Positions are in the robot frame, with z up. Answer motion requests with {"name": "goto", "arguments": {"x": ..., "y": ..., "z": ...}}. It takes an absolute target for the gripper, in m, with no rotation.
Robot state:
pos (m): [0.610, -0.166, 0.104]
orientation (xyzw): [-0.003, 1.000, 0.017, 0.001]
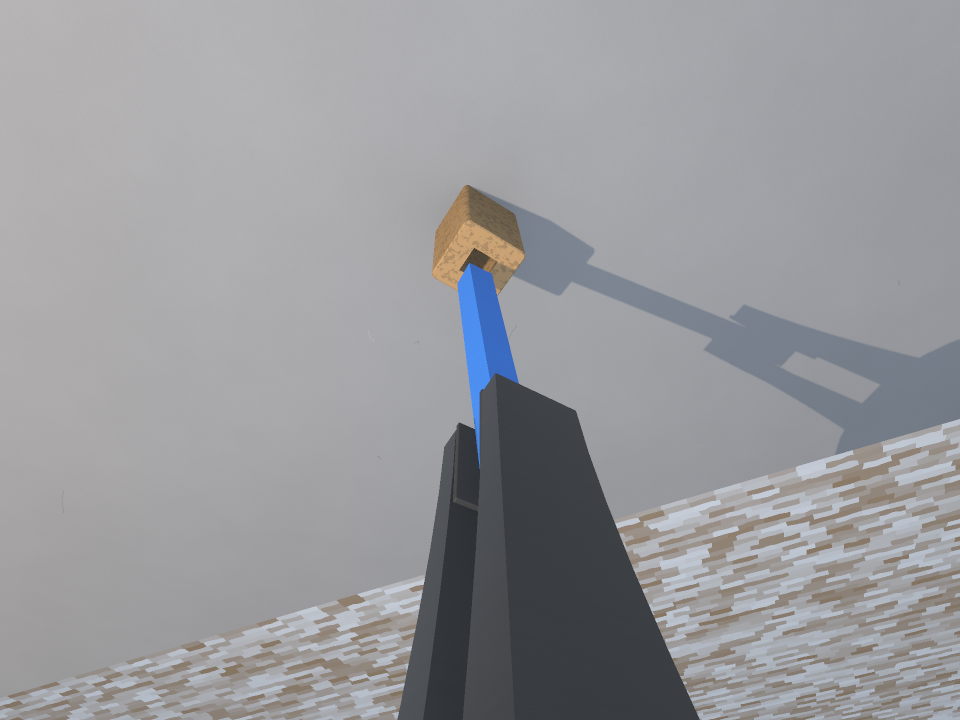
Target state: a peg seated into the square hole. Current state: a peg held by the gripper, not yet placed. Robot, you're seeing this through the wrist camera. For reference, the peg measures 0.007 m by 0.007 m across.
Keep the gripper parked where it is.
{"name": "goto", "arguments": {"x": 0.610, "y": -0.166, "z": 0.104}}
